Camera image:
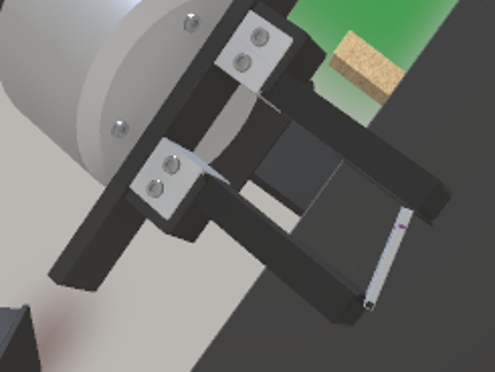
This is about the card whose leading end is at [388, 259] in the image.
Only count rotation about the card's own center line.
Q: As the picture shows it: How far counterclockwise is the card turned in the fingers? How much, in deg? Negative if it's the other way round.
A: 15
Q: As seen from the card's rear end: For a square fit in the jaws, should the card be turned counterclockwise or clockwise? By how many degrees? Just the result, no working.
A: counterclockwise, 15°
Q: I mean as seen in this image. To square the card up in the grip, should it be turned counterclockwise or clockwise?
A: clockwise
